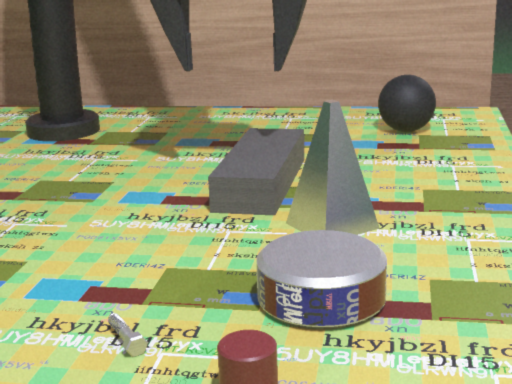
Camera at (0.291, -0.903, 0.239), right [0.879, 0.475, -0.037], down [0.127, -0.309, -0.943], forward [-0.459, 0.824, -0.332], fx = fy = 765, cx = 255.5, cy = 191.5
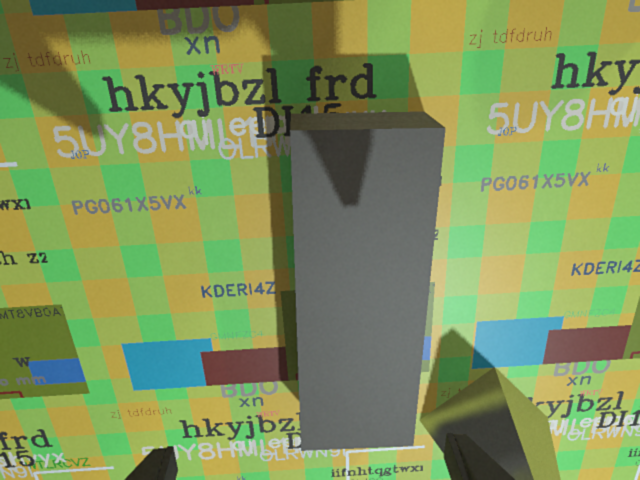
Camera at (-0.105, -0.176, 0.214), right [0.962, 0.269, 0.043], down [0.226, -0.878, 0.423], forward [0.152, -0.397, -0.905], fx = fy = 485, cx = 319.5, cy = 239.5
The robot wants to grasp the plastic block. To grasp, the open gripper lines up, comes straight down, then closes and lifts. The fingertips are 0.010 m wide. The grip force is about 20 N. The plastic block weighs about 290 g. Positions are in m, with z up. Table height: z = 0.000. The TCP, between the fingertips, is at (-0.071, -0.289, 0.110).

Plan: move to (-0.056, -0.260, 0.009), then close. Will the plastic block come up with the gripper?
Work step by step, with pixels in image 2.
Open fingertips: (267, 240) and (438, 234)
Their height above the table: 0.009 m
Way in: clear.
The fingers overlap it by 0.024 m from their tips.
Width at the pads: 0.058 m
Once gripped, the pads press on it head-on.
Weight: about 290 g
Center of mass: (357, 294), 0.027 m horizontally from the middle of where it's gripped
The pads can hold that.
Answer: Yes.

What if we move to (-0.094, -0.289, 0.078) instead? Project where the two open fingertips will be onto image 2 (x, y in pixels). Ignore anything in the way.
(132, 370) and (361, 361)

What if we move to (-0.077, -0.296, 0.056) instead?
(190, 354) and (389, 346)
